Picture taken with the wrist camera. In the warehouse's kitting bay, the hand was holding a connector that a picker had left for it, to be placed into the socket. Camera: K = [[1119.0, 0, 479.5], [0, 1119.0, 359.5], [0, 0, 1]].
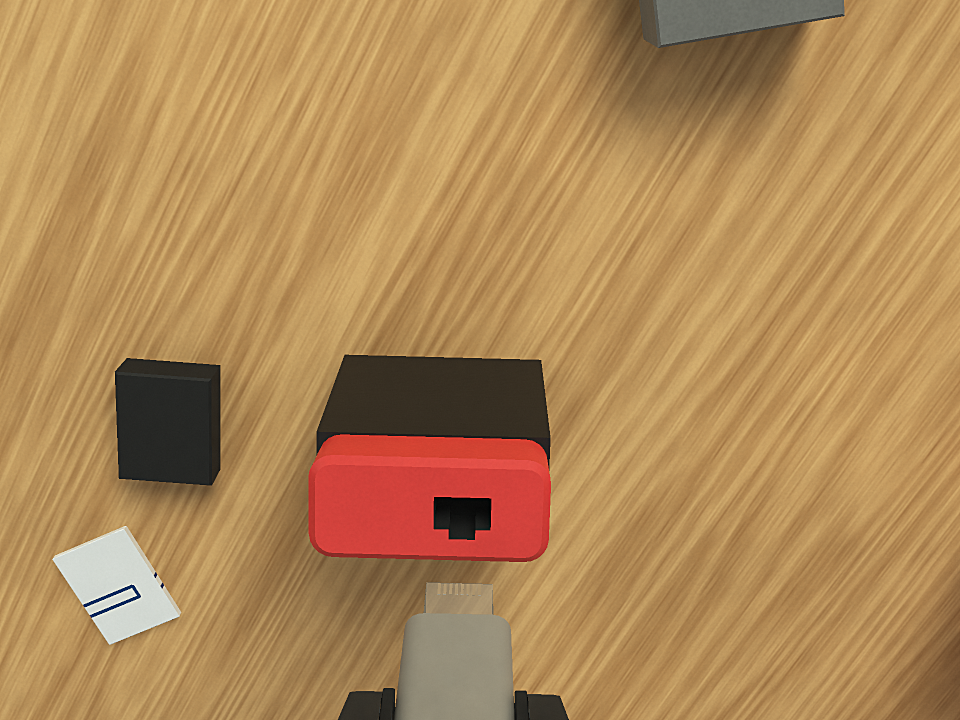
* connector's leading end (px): [459, 598]
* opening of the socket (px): [462, 513]
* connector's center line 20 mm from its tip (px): [456, 667]
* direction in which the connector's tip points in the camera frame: [0.00, -0.34, 0.94]
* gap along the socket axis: 44.6 mm
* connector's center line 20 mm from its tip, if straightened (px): [456, 652]
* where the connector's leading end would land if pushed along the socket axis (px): [464, 510]

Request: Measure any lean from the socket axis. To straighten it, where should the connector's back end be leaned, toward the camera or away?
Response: It should be leaned toward the camera.

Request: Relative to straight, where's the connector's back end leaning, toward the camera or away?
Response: It's leaning away from the camera.

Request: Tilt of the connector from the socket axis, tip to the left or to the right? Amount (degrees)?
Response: 1 degree left

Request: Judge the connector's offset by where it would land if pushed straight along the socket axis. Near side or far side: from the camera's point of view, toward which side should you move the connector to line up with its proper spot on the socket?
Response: Far side

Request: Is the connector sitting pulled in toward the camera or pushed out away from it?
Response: Pulled in toward the camera, 0.8 mm.
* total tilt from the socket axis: 7 degrees
